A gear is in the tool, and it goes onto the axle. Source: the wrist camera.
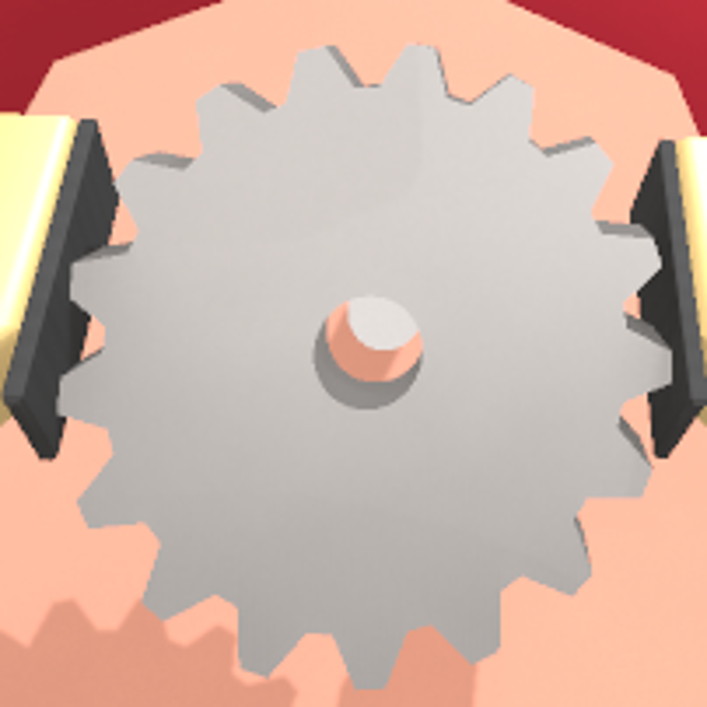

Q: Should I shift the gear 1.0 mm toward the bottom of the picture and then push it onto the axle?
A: No. Swing the gear's tail end 3° right and 8° toward the top of the picture, pivoting on its leading end. Then make that move, and slide it straight on.

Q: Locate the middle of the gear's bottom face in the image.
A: (377, 329)

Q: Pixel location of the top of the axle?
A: (386, 309)

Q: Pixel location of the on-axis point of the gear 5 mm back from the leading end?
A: (372, 342)

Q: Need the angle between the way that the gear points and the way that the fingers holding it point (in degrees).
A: 55°

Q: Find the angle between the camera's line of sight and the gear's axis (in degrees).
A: 14°

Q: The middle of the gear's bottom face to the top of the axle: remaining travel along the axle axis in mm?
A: Can't tell exactly from nearly end-on: probably 30 to 47 mm. A look from the side would help.

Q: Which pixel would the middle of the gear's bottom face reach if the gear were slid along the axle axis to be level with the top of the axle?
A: (386, 300)
